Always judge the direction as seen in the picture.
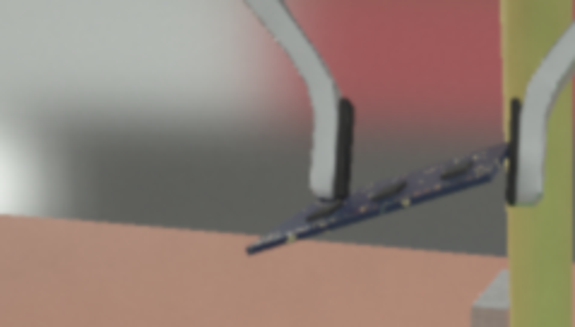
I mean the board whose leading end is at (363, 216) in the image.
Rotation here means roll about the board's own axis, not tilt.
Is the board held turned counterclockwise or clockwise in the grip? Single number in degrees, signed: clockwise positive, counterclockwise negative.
-18
